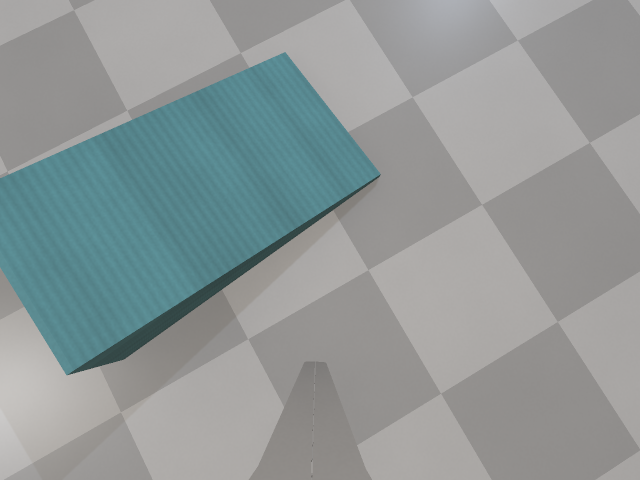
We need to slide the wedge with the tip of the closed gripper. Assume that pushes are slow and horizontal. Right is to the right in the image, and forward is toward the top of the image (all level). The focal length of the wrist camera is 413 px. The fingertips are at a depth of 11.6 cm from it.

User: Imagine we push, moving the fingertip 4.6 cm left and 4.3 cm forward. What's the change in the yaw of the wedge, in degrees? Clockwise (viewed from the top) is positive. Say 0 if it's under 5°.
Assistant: 0

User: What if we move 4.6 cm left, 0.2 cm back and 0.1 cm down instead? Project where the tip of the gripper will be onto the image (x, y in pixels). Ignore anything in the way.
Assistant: (150, 375)

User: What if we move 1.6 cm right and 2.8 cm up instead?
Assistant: (388, 386)
